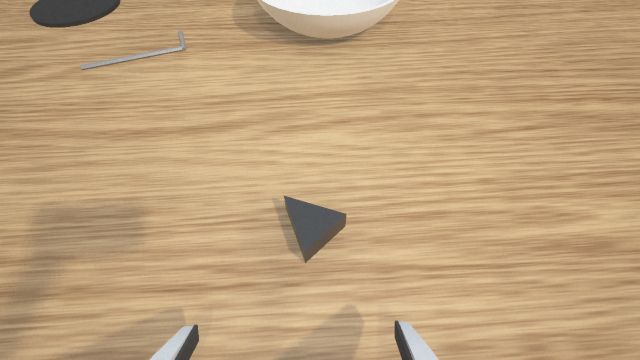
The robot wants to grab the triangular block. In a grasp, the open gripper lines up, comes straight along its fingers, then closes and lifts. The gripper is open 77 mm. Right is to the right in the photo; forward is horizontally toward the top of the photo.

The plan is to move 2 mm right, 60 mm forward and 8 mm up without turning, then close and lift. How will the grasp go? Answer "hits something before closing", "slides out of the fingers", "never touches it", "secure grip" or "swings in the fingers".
never touches it
